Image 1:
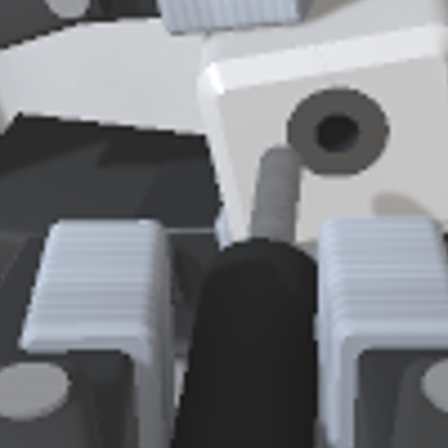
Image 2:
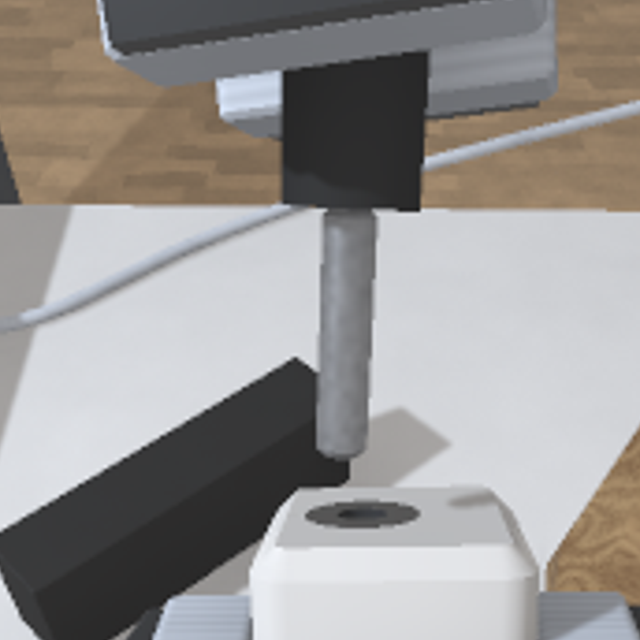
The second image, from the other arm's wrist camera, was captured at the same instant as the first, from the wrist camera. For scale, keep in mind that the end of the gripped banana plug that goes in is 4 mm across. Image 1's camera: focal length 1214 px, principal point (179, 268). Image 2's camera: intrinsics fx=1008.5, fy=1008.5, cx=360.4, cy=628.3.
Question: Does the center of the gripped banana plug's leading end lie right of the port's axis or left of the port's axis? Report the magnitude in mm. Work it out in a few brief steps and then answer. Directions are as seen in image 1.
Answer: Leading end at (281, 160), port at (337, 133)
Gap along the axis ≈ 6.0 mm
Pushed straight in, it lands at (283, 128)
Its miss has a component of 54.1 px left
Scale that way ≈ 10.46 px/mm
Offset = 54.1 / 10.46 = 5.2 mm
Answer: left, 5.2 mm

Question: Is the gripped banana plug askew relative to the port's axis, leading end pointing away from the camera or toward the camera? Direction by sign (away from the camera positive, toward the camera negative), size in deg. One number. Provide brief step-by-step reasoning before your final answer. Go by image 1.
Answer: Leading end at (281, 160)
30 mm back along its center line: (250, 392)
If it were straight, that would be at (274, 369)
The difference has a component of 24.5 px away from the camera
At about 10.5 px/mm, that's 24.5 / 10.5 = 2.3 mm
Its rear end leans asin(2.3 / 30) = 4° that way, so its leading end points toward the camera
Answer: -4

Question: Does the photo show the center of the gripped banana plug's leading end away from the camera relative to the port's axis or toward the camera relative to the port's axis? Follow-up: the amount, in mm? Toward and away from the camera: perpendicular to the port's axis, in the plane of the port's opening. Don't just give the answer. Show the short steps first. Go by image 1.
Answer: Image 1: leading end at (281, 160), port at (337, 133)
Image 2: leading end at (341, 454), port at (362, 514)
Let g be the gap along the axis, d the offset away from image 1's camera, and s the offset to the right in image 1
s ≈ -5.2 mm
In image 1 it looks 2.2 mm out along the axis: 0.48 g + 0.87 d + 0.04 s = 2.2
In image 2 it looks 4.7 mm out along the axis: 0.97 g - 0.05 d + 0.23 s = 4.7
Solving: g = 6.0 mm, d = -0.6 mm
Answer: toward, 0.6 mm

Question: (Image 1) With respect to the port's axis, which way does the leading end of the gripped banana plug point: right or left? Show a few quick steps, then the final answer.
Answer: Leading end at (281, 160)
30 mm back along its center line: (250, 392)
If it were straight, that would be at (274, 369)
The difference has a component of 24.7 px left
At about 13.75 px/mm, that's 24.7 / 13.75 = 1.8 mm
Its rear end leans asin(1.8 / 30) = 3° that way, so its leading end points right
Answer: right
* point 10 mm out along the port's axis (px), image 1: (339, 188)
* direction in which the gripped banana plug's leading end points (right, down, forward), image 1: [0.14, -0.64, 0.76]
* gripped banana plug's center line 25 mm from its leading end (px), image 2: (354, 97)
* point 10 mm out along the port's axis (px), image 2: (360, 394)
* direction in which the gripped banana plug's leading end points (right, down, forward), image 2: [-0.04, 0.91, 0.41]
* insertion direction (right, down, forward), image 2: [0.02, 0.94, 0.34]
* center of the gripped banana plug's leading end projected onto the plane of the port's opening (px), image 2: (343, 528)
